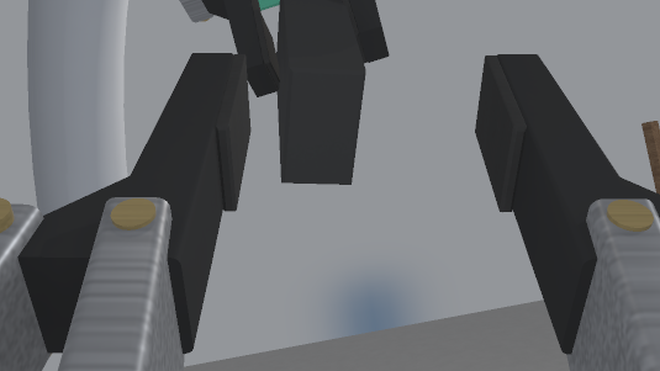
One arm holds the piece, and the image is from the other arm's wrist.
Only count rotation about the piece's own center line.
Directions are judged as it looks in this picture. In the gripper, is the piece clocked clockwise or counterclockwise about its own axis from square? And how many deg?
22.2° clockwise
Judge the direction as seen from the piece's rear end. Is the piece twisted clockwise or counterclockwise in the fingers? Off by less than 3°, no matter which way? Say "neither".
counterclockwise
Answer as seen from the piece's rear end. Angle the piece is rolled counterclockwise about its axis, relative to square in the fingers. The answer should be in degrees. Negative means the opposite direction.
22.2
